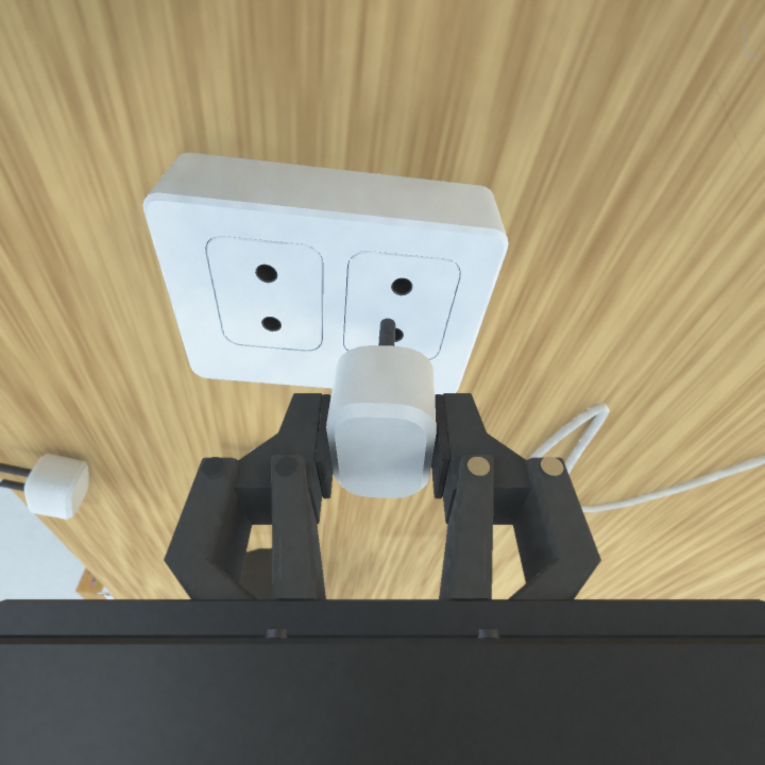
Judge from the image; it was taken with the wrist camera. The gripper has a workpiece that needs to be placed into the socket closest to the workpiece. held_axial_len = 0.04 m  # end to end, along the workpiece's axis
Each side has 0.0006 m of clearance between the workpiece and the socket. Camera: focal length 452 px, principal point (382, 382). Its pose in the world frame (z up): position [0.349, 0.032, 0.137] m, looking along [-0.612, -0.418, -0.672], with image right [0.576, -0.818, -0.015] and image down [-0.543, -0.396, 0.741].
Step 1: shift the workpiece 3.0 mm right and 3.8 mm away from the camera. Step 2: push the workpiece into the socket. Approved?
Not yet. That move goes the wrong way. Twist the workpiece 6° clockwise, as seen from its rear end. Move the workpiece 3.0 mm right and 3.8 mm toward the camera. Then guide it straight in.
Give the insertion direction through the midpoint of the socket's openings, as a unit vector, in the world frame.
[0.00, 0.00, -1.00]
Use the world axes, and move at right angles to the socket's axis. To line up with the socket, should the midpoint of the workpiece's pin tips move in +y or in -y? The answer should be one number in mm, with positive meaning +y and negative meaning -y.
-0.2
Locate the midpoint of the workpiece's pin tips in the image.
(387, 348)
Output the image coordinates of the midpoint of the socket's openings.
(397, 312)
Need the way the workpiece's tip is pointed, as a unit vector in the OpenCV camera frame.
[0.05, -0.73, 0.68]
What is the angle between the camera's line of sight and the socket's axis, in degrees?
39°
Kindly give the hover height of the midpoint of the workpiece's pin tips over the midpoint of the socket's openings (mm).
12.0 mm
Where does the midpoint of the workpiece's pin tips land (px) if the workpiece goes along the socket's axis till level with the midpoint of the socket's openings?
(387, 321)
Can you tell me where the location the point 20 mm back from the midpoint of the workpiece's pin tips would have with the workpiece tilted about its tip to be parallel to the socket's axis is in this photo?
(387, 399)
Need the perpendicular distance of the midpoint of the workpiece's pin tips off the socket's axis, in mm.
4.8 mm
